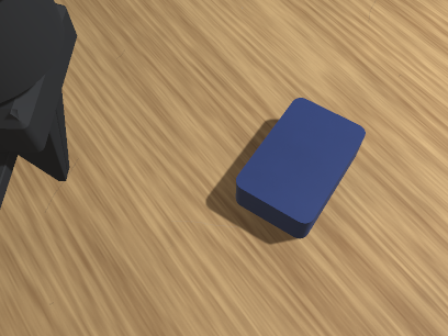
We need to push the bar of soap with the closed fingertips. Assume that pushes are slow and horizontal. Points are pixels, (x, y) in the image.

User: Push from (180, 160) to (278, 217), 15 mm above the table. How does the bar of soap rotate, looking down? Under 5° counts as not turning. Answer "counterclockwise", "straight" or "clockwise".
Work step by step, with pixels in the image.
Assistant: In the image, it goes mostly right.
The center of mass is at (300, 165).
The push's line passes below the center of mass.
Pushing right, below the center of mass, turns it counterclockwise.
Answer: counterclockwise
